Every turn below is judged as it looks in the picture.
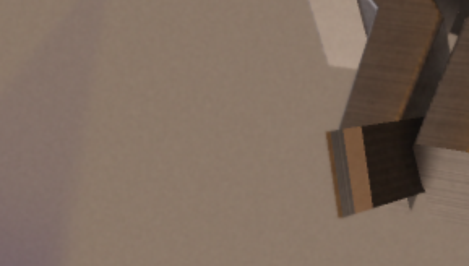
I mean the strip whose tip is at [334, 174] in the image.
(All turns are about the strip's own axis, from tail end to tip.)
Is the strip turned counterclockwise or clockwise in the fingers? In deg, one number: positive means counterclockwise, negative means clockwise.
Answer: 17
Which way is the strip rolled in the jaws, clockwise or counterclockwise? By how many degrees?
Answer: Counterclockwise, 17°
